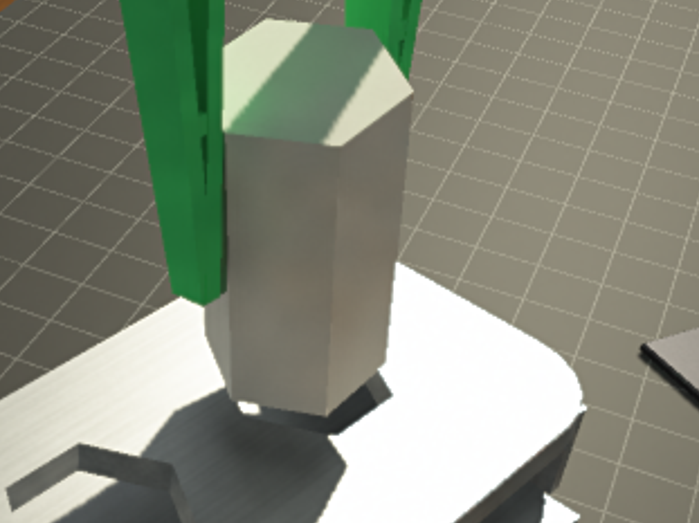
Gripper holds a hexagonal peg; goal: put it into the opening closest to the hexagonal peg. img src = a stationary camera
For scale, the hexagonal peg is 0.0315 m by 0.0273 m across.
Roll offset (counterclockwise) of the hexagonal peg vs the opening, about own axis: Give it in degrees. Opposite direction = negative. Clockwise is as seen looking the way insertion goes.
0

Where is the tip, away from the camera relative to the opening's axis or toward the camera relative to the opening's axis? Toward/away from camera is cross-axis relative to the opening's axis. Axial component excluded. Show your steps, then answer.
Tip at (294, 349), opening at (304, 376)
Gap along the axis ≈ 9.8 mm
Pushed straight in, it lands at (287, 391)
Its miss has a component of 18.2 px toward the camera
Scale that way ≈ 3.63 px/mm
Offset = 18.2 / 3.63 = 5.0 mm
So: toward

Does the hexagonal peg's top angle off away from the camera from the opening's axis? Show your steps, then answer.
Tip at (294, 349)
50 mm back along its center line: (300, 114)
If it were straight, that would be at (337, 88)
The difference has a component of 26.1 px toward the camera
At about 3.34 px/mm, that's 26.1 / 3.34 = 7.8 mm
Its top leans asin(7.8 / 50) = 9° that way, so its tip points away from the camera
So: no

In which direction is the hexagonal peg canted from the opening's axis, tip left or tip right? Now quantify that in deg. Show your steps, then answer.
Tip at (294, 349)
50 mm back along its center line: (300, 114)
If it were straight, that would be at (337, 88)
The difference has a component of 31.9 px left
At about 6.88 px/mm, that's 31.9 / 6.88 = 4.6 mm
Its top leans asin(4.6 / 50) = 5° that way, so its tip points right
So: right, 5 deg

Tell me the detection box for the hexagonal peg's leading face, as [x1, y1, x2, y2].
[207, 288, 382, 414]

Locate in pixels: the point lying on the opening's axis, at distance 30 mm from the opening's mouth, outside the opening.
(329, 237)

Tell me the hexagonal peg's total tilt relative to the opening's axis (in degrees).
10 deg
